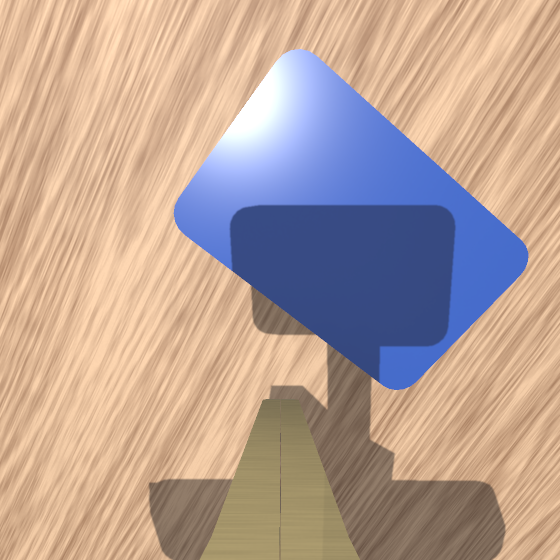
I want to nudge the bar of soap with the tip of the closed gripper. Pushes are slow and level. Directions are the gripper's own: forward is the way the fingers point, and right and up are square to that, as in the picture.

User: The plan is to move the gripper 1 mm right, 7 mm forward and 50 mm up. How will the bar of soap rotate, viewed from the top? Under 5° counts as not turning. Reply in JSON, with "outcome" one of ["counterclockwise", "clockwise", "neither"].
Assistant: {"outcome": "clockwise"}
